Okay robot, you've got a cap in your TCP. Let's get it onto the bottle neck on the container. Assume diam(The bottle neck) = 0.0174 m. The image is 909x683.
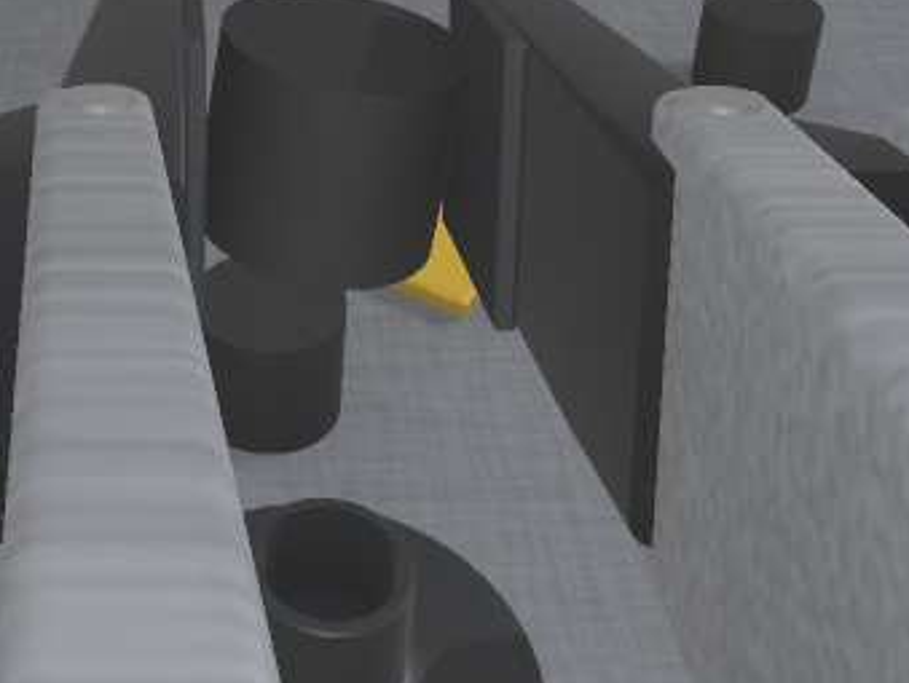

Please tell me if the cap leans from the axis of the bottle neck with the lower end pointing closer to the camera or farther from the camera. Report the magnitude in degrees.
Closer, 7.2°
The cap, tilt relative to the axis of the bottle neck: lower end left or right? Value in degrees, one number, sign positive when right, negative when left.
-6.6
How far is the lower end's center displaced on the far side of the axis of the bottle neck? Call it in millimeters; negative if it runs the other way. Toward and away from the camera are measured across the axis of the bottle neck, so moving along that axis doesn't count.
3.1
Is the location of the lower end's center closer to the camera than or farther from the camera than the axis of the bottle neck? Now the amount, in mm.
Farther, 3.1 mm
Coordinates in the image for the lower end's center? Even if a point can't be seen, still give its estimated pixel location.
(311, 224)
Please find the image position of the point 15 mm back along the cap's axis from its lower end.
(338, 77)
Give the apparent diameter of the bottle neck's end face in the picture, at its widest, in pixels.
174 px
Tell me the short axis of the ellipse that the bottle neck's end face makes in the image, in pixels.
137 px
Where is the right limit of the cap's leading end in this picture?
(431, 246)
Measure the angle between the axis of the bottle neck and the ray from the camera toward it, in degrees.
41.7°
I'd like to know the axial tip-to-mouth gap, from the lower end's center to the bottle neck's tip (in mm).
39.2 mm
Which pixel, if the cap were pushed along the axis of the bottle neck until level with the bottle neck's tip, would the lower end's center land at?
(296, 533)
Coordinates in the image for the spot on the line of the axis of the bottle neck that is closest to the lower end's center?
(349, 248)
